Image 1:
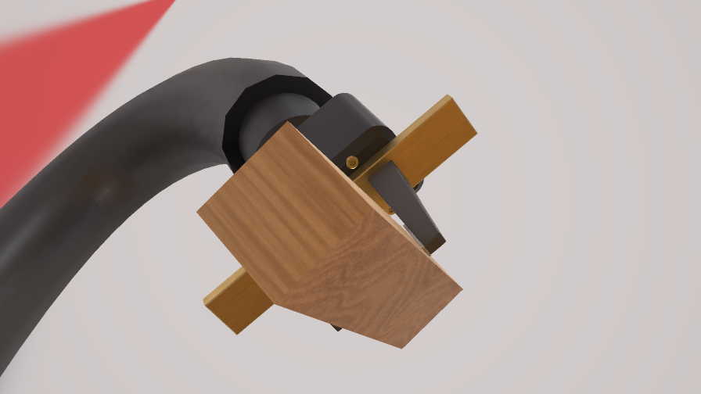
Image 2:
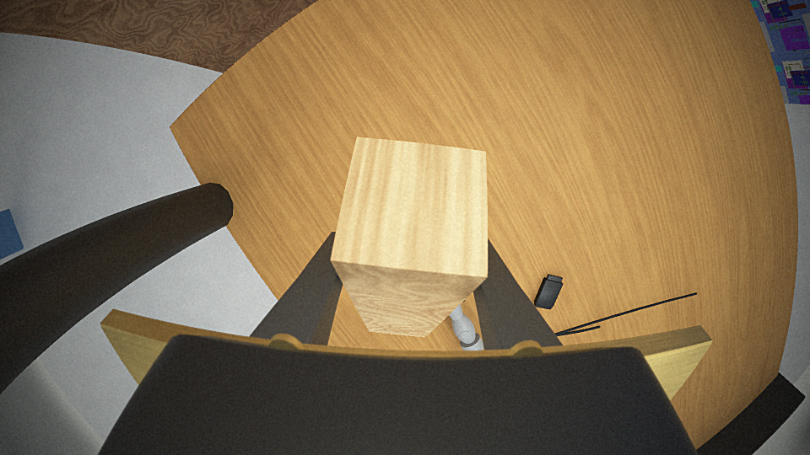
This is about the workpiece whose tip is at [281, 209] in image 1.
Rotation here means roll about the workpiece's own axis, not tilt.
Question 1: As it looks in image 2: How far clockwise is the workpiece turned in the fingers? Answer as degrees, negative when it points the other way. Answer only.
4

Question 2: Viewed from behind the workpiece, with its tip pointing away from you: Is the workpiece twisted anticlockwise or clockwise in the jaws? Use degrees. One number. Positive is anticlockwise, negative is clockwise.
-4

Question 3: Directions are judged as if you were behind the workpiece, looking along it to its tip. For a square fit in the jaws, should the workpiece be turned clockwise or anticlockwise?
anticlockwise
